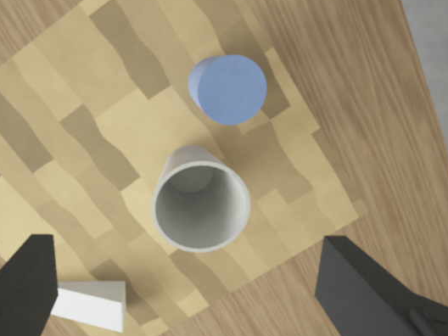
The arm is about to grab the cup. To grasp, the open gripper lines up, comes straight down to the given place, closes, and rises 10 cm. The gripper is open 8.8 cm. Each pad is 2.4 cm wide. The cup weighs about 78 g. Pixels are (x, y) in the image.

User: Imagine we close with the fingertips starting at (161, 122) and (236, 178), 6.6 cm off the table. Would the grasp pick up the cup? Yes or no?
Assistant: No
